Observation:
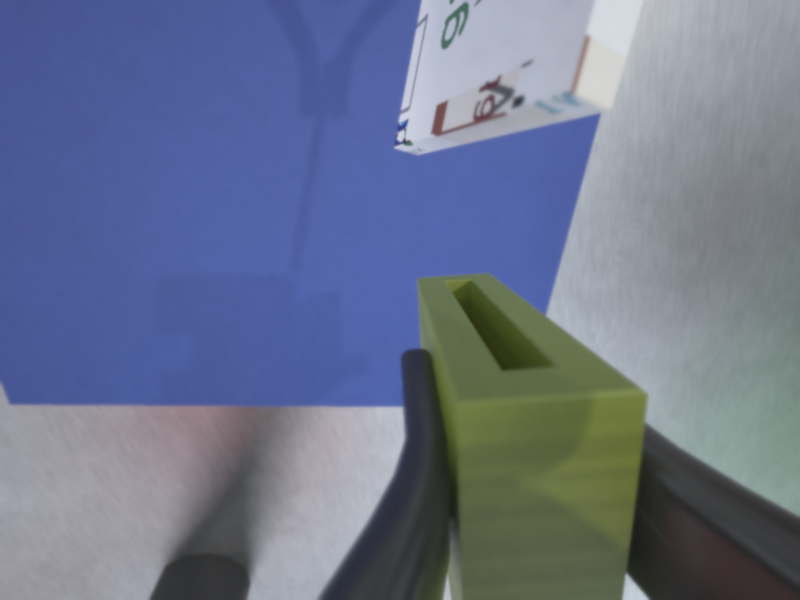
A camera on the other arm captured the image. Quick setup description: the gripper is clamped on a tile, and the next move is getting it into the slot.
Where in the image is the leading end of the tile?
[463, 136]
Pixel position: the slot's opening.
[480, 308]
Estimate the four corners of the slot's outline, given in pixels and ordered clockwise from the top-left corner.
[444, 281], [470, 279], [556, 366], [502, 370]
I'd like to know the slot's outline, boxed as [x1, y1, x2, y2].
[444, 279, 556, 370]
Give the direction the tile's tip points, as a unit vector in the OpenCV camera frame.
[-0.20, 0.96, 0.19]
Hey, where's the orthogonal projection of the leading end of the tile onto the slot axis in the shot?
[479, 137]
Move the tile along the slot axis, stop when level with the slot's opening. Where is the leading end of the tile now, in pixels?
[466, 312]
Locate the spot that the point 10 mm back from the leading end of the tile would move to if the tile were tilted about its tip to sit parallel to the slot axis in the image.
[461, 51]
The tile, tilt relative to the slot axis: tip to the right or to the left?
Left
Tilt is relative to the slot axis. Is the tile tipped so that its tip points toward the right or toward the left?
Its tip points toward the left.
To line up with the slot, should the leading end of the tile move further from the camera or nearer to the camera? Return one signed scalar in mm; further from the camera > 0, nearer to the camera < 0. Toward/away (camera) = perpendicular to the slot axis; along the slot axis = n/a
2.2
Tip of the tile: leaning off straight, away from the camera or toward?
Toward
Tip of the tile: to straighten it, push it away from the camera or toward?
Away
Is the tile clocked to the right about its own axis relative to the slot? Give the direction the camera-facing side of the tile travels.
Yes
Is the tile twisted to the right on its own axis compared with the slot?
Yes
